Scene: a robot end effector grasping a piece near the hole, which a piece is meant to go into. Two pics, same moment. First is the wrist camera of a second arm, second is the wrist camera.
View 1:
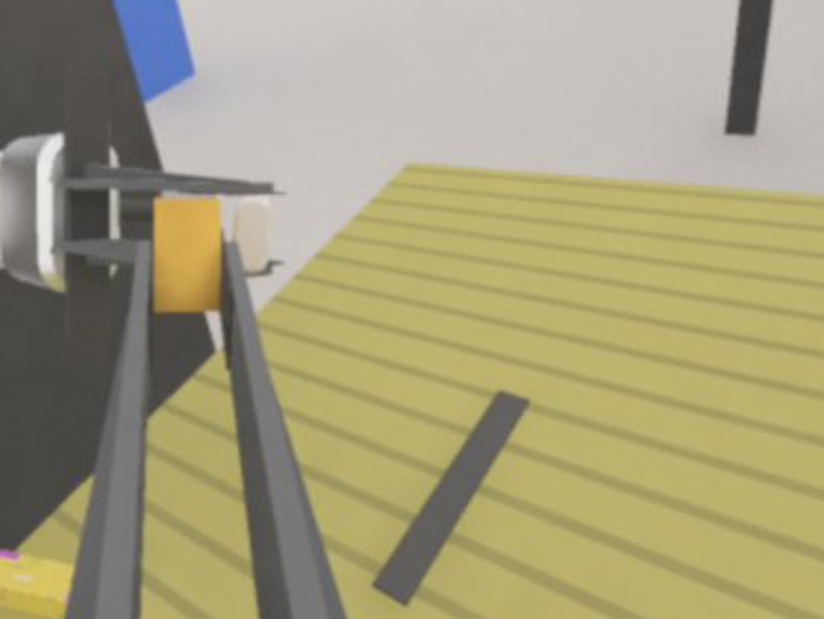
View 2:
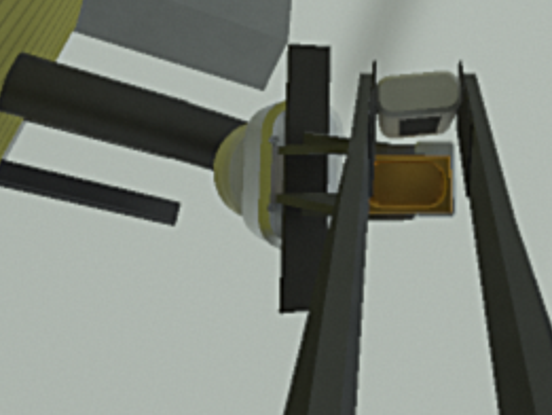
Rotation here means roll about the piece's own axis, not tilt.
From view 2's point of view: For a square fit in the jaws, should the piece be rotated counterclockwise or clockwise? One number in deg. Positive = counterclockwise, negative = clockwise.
-6

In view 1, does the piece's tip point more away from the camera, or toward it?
Toward

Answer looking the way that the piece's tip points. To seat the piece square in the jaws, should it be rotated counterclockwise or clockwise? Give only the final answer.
Clockwise

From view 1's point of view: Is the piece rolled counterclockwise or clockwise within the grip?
Clockwise

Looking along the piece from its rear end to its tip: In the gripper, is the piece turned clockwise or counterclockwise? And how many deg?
Counterclockwise, 6°
